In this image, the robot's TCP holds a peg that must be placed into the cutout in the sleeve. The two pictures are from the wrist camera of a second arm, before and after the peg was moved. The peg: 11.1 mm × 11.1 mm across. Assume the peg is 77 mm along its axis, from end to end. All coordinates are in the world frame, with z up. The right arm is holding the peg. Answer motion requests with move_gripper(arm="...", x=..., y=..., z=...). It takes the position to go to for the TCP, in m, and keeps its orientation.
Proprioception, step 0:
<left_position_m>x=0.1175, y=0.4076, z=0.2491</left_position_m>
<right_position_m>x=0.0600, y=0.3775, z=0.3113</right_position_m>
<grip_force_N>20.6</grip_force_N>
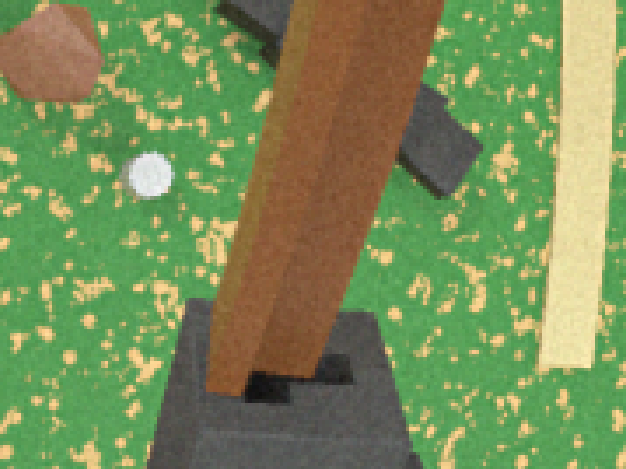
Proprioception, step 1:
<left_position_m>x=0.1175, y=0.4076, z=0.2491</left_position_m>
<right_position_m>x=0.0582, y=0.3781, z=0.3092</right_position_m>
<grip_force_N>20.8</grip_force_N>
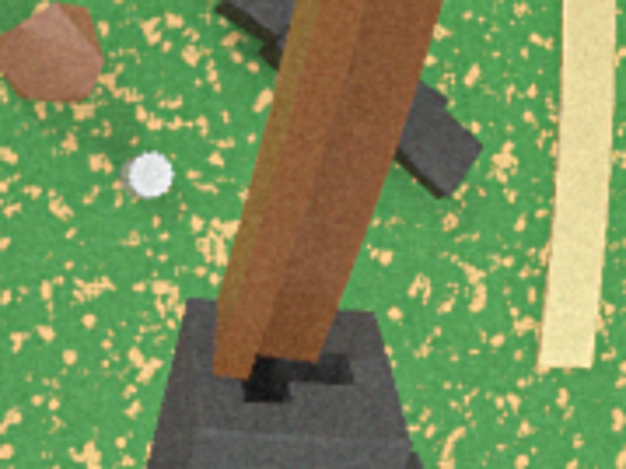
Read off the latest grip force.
20.8 N
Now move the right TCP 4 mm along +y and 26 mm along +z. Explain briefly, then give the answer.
Now at x=0.0582, y=0.3781, z=0.3092
Move by x=0.0000, y=0.0040, z=0.0260
x: 0.0582 + 0.0000 = 0.0582
y: 0.3781 + 0.0040 = 0.3821
z: 0.3092 + 0.0260 = 0.3352
Answer: move_gripper(arm="right", x=0.0582, y=0.3821, z=0.3352)
